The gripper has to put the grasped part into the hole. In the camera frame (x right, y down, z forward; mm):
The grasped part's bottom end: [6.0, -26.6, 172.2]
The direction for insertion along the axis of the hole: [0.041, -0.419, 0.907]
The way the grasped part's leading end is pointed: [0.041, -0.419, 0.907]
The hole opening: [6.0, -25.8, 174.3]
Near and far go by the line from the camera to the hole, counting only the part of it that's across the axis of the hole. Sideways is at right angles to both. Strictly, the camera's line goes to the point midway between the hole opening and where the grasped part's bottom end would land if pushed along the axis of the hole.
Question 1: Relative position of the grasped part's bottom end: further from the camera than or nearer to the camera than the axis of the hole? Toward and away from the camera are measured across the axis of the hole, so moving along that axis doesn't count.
nearer
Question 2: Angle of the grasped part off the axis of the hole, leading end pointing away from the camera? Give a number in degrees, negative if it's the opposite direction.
0
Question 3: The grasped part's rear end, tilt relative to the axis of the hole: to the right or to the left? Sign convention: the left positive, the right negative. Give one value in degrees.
0
